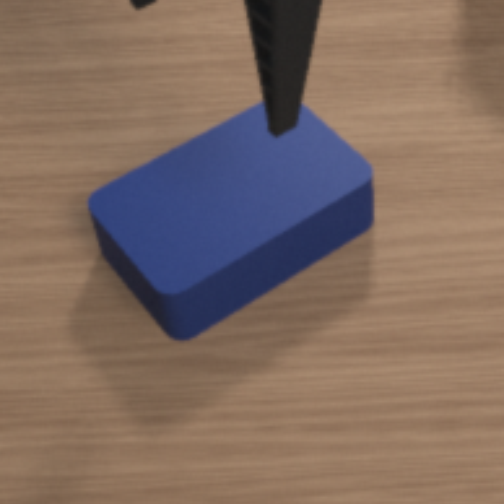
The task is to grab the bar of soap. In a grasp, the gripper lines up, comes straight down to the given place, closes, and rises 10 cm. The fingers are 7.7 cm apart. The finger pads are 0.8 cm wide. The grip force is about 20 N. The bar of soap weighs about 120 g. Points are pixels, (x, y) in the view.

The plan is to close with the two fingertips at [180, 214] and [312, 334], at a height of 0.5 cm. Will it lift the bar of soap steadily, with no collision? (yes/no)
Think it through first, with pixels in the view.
Way in: a finger hits the bar of soap at [180, 169].
Answer: no
